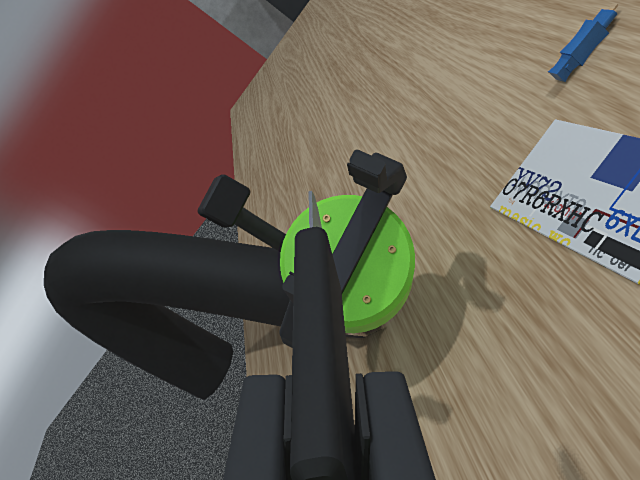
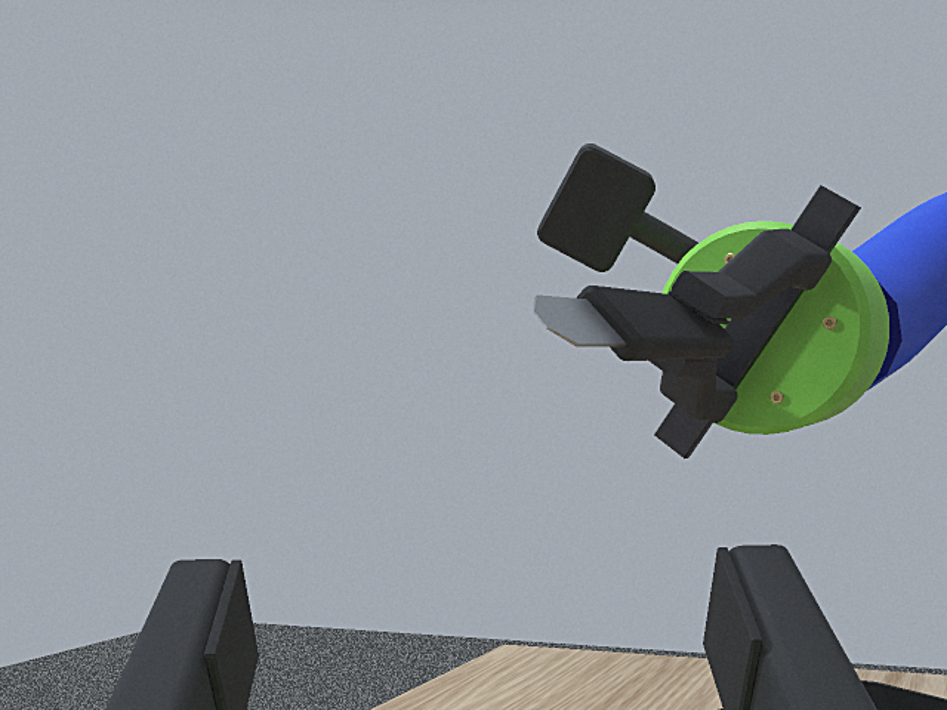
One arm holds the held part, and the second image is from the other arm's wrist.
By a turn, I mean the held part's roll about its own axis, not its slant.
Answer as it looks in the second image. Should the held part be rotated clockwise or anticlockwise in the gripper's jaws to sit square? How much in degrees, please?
Anticlockwise, 12.0 deg
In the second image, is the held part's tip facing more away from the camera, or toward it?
Toward
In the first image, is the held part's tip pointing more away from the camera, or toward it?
Away
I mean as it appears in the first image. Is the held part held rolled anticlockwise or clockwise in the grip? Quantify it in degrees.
Anticlockwise, 12.0 deg
